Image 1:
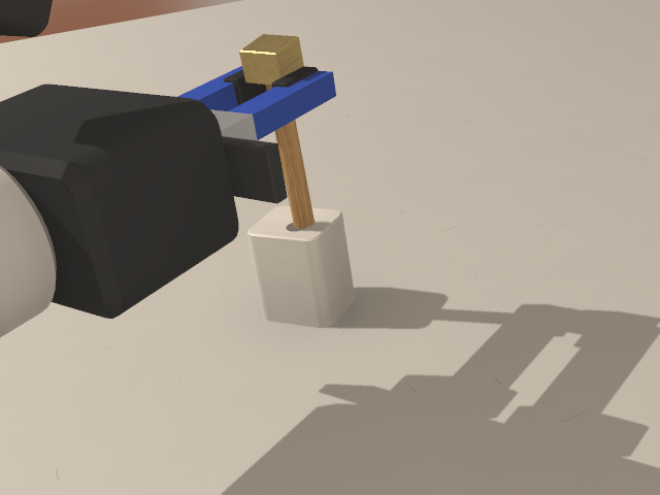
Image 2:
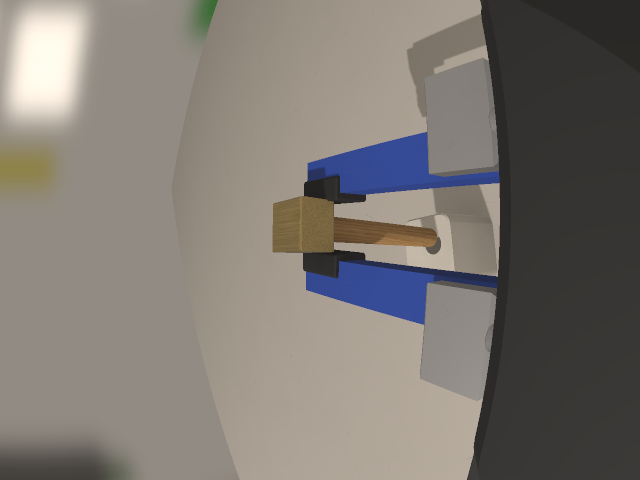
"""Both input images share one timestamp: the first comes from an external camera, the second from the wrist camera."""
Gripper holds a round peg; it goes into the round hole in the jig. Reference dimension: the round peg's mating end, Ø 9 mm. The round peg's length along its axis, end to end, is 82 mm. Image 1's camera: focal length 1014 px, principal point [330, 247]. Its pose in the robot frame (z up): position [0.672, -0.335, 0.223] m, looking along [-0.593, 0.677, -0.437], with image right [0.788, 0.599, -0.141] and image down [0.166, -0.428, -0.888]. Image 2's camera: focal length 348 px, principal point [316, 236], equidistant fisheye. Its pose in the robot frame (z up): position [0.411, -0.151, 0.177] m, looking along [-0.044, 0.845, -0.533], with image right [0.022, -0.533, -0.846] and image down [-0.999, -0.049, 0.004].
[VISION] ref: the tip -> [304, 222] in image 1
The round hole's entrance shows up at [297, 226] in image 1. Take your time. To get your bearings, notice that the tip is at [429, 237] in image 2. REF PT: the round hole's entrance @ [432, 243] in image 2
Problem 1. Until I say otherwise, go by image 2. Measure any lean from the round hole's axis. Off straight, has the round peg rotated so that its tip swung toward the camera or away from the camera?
Away from the camera

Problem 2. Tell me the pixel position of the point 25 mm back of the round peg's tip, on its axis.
[397, 234]

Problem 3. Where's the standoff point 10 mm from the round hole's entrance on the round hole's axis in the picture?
[419, 244]

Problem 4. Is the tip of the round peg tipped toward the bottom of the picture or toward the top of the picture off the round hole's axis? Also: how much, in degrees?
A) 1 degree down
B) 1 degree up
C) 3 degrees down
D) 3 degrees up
C

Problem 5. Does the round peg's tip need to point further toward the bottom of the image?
No

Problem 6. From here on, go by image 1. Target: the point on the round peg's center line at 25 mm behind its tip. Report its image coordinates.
[294, 171]

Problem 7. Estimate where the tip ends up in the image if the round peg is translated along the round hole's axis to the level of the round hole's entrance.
[304, 226]

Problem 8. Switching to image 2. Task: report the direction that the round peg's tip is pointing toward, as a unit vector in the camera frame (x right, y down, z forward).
[0.79, 0.05, 0.61]

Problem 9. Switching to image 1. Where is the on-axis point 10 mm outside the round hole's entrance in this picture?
[294, 205]

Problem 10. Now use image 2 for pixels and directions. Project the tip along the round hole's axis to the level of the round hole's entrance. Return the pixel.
[431, 237]

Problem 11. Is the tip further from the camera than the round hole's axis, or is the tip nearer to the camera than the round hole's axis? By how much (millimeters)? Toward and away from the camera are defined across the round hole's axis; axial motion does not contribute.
0.8 mm further

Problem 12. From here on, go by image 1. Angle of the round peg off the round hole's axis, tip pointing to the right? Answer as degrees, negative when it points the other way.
1

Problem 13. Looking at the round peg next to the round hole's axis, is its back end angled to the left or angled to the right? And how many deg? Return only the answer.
1 degree left
